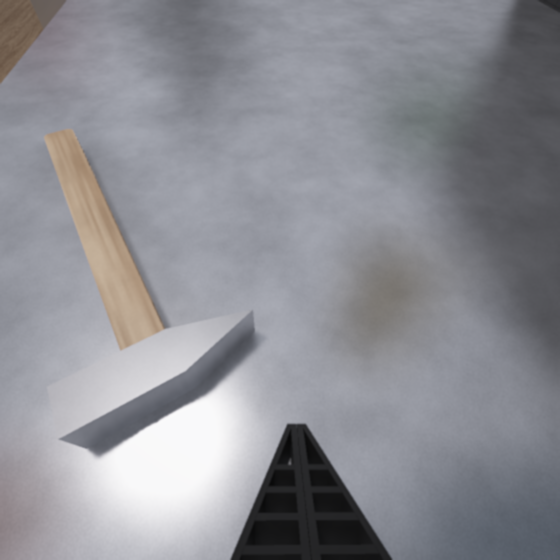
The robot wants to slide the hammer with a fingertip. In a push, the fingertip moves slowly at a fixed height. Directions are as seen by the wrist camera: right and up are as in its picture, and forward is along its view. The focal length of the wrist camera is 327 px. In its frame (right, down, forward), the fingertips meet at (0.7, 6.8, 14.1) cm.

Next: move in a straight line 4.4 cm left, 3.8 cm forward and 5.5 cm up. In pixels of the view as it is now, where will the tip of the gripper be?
(211, 305)

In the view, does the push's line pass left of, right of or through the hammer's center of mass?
Right of it

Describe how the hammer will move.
It slides, and turns counterclockwise by about 25° (seen from above).
